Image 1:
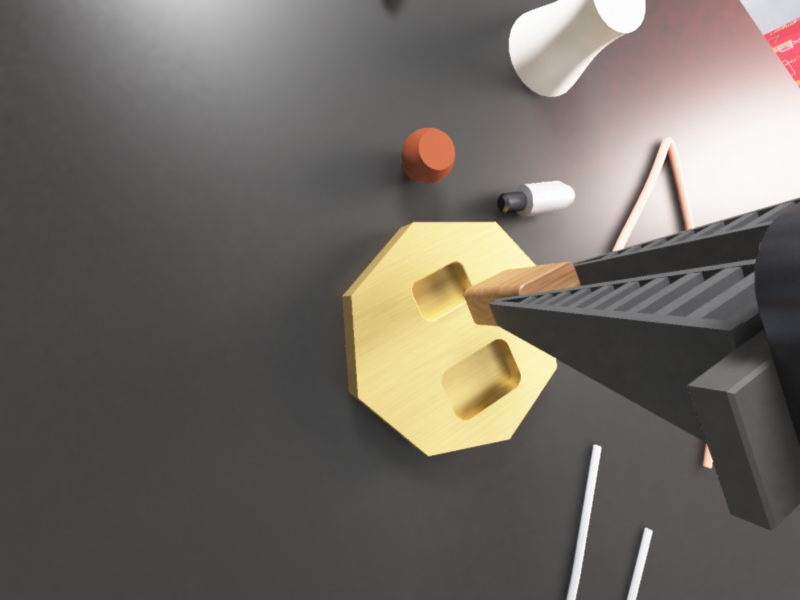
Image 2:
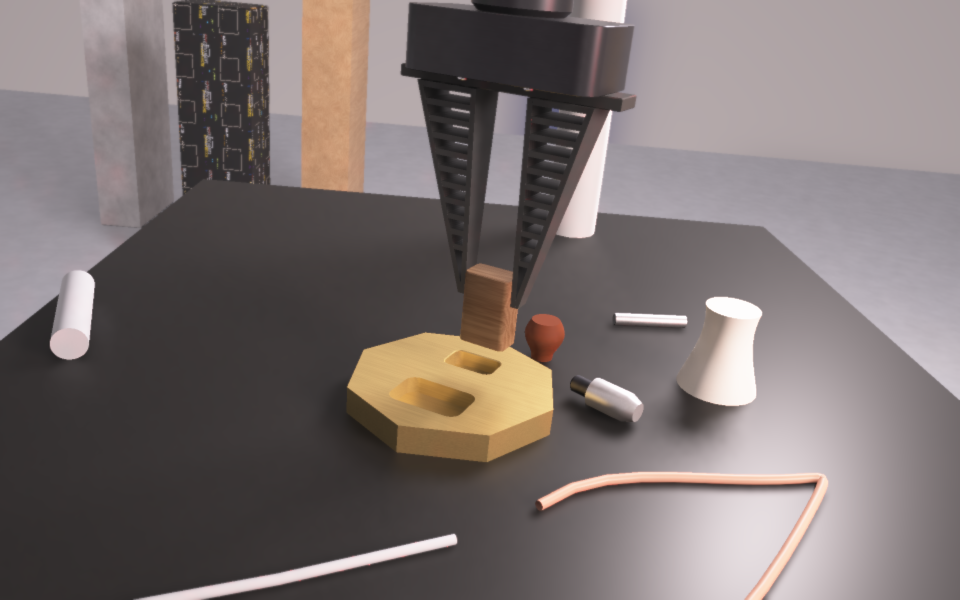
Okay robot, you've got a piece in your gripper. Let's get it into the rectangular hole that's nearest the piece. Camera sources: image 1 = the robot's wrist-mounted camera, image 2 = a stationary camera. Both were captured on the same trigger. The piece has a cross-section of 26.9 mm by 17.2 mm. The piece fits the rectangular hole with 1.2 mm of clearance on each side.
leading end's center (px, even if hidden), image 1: (492, 297)
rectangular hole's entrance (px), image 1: (443, 290)
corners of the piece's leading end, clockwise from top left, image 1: (462, 291), (508, 268), (521, 301), (476, 326)
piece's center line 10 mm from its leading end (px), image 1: (505, 296)
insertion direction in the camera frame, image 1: [-0.37, 0.01, 0.93]
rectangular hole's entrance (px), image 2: (472, 361)
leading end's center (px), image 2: (486, 340)
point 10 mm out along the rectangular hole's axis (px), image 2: (474, 346)
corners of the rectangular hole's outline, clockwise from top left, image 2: (442, 361), (457, 348), (503, 362), (488, 375)
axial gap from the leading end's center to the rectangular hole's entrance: 20.1 mm
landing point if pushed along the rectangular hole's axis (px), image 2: (483, 373)
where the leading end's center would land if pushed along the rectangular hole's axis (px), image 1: (469, 297)
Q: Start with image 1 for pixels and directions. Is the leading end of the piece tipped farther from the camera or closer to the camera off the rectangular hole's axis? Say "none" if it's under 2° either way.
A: none
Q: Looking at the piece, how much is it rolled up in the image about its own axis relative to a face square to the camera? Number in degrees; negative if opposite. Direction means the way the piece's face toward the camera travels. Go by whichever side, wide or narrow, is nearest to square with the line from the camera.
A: -22
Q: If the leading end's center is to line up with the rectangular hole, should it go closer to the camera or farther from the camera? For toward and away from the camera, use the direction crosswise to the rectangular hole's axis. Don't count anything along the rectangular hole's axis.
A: closer
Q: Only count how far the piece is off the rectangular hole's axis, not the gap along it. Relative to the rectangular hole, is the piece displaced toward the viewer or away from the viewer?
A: Away from the viewer
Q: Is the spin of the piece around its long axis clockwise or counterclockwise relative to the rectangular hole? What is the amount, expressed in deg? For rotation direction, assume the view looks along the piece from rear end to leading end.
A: 2° clockwise
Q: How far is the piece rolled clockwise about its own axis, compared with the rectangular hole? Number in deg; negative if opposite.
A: 2
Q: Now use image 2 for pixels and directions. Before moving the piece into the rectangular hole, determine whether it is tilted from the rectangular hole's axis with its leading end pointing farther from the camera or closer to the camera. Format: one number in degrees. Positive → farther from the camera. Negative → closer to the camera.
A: 0
